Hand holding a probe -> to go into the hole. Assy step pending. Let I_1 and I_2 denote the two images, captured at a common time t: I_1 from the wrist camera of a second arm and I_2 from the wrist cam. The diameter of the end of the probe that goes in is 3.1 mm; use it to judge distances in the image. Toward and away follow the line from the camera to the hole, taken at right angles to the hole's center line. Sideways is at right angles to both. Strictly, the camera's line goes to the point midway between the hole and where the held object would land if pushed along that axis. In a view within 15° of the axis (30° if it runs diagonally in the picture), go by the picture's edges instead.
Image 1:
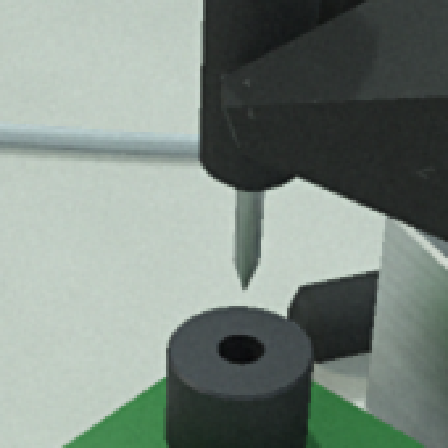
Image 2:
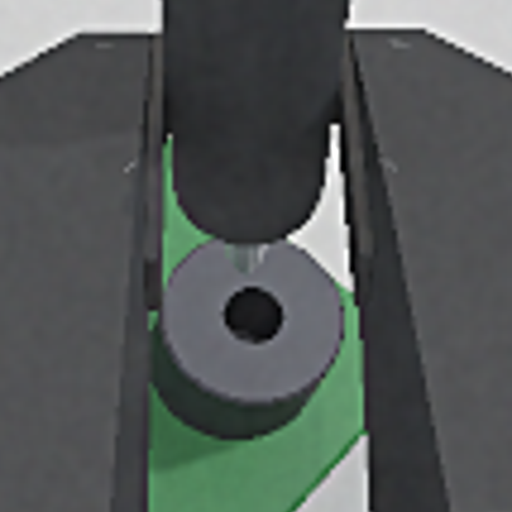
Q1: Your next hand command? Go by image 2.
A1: Swing the probe's upper end 6.8 degrees to the right and 2.7 degrees away from the viewer, pivoting on its leading end. Move the probe 2.2 mm to the right. Then push it straight in.
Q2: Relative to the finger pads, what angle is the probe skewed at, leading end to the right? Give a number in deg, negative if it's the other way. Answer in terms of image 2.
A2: 0.0
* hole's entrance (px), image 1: (240, 349)
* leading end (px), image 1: (244, 289)
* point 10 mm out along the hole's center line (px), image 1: (244, 281)
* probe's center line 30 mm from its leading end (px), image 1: (256, 78)
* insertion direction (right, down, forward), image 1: [-0.10, 0.80, 0.60]
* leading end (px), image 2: (245, 273)
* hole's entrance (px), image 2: (253, 315)
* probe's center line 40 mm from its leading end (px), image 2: (253, 38)
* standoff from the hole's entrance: 10.7 mm
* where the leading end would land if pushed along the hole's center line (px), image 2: (228, 314)
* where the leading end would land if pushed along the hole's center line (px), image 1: (240, 361)
